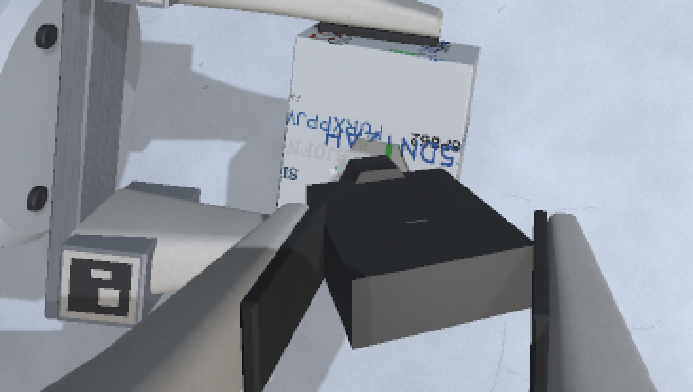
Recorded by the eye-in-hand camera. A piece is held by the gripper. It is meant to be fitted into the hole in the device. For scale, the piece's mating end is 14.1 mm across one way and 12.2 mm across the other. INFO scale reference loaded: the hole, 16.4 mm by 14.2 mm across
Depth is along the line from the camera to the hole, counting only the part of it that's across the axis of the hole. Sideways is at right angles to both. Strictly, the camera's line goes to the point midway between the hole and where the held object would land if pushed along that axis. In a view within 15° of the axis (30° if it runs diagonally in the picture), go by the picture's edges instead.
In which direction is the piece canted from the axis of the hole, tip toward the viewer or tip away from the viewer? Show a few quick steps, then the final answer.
Tip at [367, 187]
30 mm back along its center line: [410, 242]
If it were straight, that would be at [317, 275]
The difference has a component of 60.3 px toward the viewer
At about 6.02 px/mm, that's 60.3 / 6.02 = 10.0 mm
Its rear end leans asin(10.0 / 30) = 19° that way, so its tip points away from the viewer
Final answer: Away
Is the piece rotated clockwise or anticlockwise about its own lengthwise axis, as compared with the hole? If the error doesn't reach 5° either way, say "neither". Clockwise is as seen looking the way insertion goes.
Anticlockwise
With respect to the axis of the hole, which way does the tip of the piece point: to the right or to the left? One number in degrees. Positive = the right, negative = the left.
-19
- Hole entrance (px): [372, 176]
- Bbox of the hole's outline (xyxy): [335, 141, 409, 210]
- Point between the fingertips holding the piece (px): [429, 241]
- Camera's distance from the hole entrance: 14.7 cm
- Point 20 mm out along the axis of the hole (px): [344, 224]
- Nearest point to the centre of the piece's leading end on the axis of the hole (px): [362, 192]
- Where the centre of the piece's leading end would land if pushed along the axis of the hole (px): [376, 171]
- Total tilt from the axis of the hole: 28°
